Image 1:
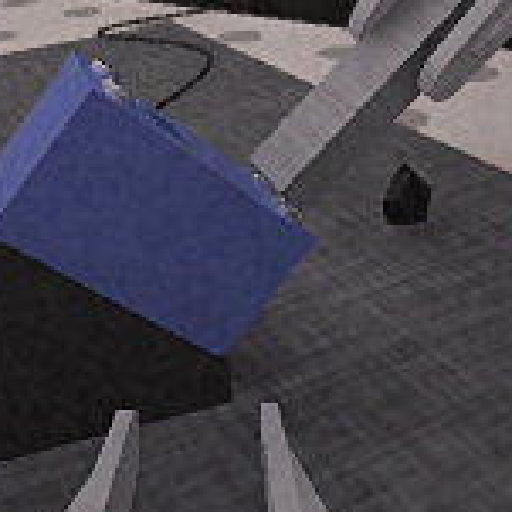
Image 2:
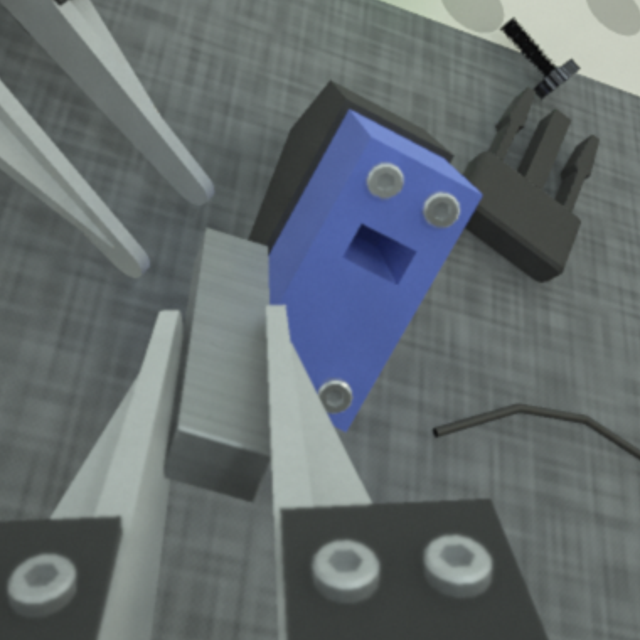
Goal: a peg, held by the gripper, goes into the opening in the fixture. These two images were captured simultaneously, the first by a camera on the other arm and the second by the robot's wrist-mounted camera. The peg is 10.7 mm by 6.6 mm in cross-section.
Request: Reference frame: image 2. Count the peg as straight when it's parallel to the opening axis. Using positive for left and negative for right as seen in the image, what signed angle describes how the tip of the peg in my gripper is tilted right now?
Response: -3.3°
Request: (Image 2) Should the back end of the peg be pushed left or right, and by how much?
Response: Right, 3.3°
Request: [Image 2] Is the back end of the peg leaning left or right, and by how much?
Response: Left, 3.3°
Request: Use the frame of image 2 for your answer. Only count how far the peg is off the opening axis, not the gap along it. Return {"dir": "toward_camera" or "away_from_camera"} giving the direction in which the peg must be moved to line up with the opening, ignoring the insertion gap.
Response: {"dir": "away_from_camera"}
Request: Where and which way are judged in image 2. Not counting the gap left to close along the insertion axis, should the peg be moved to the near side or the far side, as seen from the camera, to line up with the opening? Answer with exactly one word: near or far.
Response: far
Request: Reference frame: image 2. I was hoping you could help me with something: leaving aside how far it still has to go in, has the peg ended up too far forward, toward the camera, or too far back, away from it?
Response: forward
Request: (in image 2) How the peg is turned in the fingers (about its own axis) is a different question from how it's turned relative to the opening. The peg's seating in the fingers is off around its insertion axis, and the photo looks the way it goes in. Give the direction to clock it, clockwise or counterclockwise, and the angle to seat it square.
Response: counterclockwise, 21.3°
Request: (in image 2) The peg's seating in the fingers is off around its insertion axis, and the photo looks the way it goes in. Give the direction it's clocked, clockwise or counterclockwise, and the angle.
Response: clockwise, 21.3°
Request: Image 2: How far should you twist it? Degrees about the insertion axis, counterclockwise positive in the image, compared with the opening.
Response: -9.7
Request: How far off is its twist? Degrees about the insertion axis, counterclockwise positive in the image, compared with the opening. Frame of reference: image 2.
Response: +9.7
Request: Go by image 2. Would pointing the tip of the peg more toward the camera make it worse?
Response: Yes
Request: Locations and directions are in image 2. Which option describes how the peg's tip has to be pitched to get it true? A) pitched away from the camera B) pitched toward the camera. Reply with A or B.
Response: A
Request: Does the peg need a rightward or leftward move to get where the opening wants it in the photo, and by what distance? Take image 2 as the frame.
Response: Rightward, 24.3 mm
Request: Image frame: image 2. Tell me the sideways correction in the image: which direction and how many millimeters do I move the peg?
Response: Right, 24.3 mm
